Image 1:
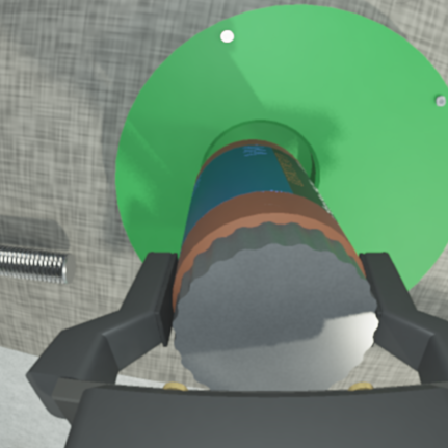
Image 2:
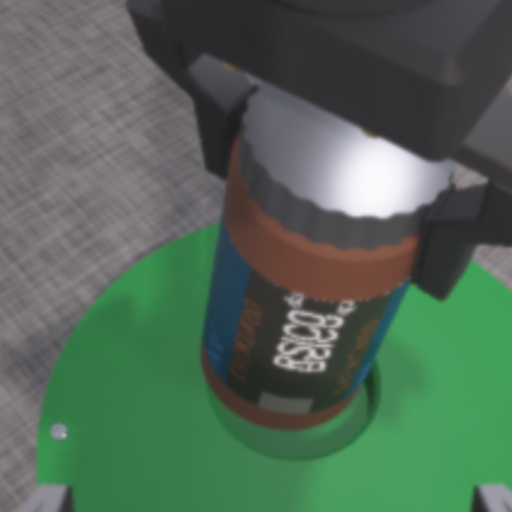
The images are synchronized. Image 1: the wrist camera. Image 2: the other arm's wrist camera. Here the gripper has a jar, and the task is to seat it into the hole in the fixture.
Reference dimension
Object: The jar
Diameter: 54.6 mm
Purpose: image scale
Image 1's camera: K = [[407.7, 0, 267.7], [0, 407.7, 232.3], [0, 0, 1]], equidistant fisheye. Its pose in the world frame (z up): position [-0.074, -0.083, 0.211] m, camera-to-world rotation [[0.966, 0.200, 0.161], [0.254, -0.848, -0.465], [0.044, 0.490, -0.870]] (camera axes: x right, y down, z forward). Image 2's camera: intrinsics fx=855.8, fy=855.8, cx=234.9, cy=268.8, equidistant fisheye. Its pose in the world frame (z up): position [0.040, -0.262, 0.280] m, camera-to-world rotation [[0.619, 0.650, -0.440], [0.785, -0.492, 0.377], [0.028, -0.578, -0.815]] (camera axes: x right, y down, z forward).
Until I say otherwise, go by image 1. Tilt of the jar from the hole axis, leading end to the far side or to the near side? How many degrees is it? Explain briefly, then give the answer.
If it were straight, the jar would be seen about 24° from end-on
It's seen about 20° from end-on
Its rear end leans 24 - 20 = 4° to the near side, so its leading end points to the far side
Answer: far side, 4°
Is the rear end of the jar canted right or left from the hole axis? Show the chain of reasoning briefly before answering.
Leading end at (251, 194)
50 mm back along its center line: (259, 241)
If it were straight, that would be at (252, 251)
The difference has a component of 7.9 px right
At about 2.76 px/mm, that's 7.9 / 2.76 = 2.9 mm
Its rear end leans asin(2.9 / 50) = 3° that way, so its leading end points left
Answer: right
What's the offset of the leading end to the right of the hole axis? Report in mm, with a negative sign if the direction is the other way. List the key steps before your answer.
Leading end at (251, 194), hole at (260, 178)
Gap along the axis ≈ 13.6 mm
Pushed straight in, it lands at (251, 183)
Its miss has a component of 9.2 px left
Scale that way ≈ 2.0 px/mm
Offset = 9.2 / 2.0 = 4.6 mm
Answer: -4.6
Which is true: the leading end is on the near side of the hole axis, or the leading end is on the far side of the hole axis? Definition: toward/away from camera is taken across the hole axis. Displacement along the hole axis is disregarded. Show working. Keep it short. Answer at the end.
Image 1: leading end at (251, 194), hole at (260, 178)
Image 2: leading end at (281, 359), hole at (294, 379)
Let g be the gap along the axis, d the offset away from image 1's camera, and s the offset to the right in image 1
s ≈ -4.6 mm
In image 1 it looks 7.4 mm out along the axis: 0.37 g + 0.93 d + 0.03 s = 7.4
In image 2 it looks 5.9 mm out along the axis: 0.48 g - 0.8 d - 0.36 s = 5.9
Solving: g = 13.4 mm, d = 2.8 mm
Answer: far side
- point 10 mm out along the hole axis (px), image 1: (260, 186)
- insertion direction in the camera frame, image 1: [-0.04, -0.49, 0.87]
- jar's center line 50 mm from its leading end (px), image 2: (310, 268)
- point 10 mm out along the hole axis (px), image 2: (297, 365)
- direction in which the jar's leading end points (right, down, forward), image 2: [-0.12, 0.60, 0.79]
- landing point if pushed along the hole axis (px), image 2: (278, 378)
